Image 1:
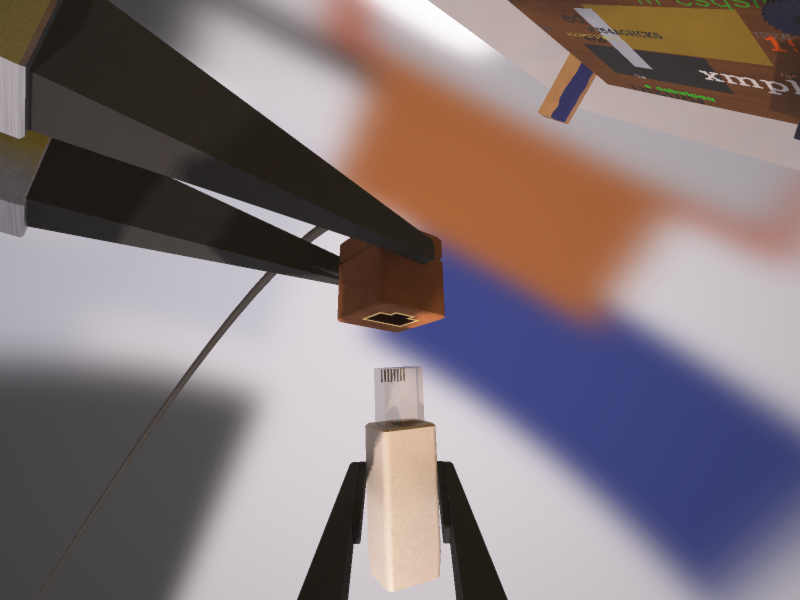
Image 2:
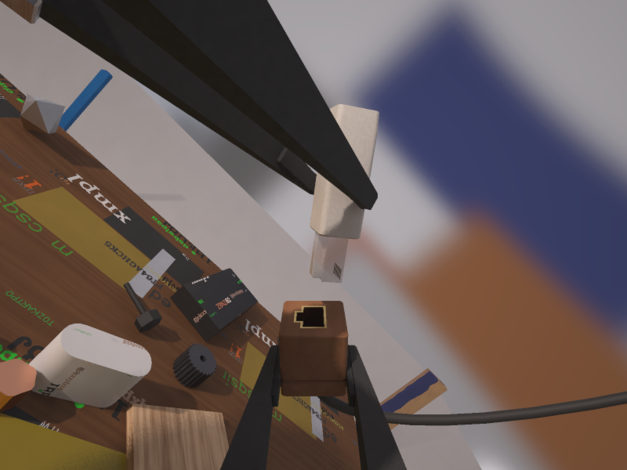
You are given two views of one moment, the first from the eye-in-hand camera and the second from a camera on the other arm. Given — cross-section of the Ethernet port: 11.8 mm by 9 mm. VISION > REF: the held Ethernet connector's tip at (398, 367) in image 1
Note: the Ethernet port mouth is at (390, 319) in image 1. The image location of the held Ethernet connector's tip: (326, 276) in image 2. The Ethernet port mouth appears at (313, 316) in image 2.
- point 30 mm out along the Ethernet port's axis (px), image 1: (391, 437)
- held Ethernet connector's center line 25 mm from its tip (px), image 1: (401, 461)
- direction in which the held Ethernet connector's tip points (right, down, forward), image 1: [-0.03, -0.99, 0.12]
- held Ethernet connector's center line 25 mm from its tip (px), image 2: (338, 202)
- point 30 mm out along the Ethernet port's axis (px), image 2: (313, 230)
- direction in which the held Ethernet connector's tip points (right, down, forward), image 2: [-0.14, 0.97, 0.18]
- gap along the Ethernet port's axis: 11.6 mm
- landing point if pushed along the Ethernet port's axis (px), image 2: (326, 307)
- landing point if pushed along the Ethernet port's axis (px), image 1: (397, 326)
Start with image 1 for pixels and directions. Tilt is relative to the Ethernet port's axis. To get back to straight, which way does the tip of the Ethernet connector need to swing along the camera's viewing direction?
Away from the camera
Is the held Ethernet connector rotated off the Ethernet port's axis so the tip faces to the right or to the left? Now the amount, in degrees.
1° left
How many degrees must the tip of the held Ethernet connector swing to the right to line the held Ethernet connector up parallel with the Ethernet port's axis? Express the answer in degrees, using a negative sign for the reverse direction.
1
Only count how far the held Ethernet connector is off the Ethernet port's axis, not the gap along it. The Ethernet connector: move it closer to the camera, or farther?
Closer
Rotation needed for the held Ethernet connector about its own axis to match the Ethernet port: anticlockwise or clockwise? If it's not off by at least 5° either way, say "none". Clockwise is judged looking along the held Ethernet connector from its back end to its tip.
clockwise
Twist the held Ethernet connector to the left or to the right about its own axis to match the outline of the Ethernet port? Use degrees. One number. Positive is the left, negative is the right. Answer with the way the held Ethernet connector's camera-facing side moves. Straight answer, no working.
-12
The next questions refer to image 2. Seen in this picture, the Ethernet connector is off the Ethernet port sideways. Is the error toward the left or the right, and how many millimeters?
Toward the right, 4.3 mm
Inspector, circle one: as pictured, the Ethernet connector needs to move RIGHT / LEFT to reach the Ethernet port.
Left
